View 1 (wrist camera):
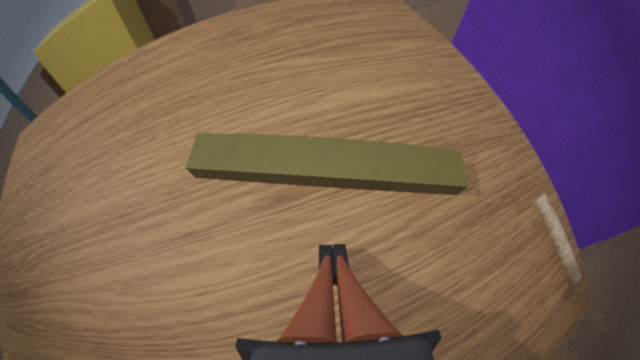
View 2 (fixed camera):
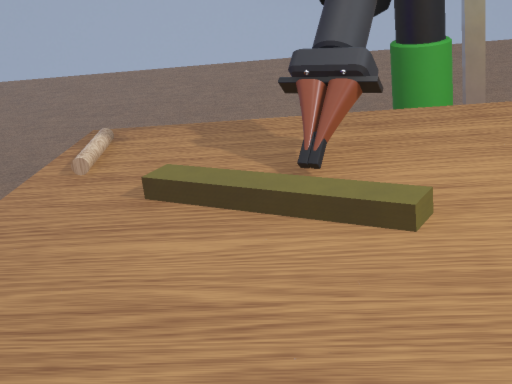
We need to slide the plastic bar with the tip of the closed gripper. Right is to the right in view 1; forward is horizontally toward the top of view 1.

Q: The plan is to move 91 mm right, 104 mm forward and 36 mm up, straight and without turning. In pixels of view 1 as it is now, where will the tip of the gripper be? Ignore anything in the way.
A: (441, 105)

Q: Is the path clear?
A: Yes.
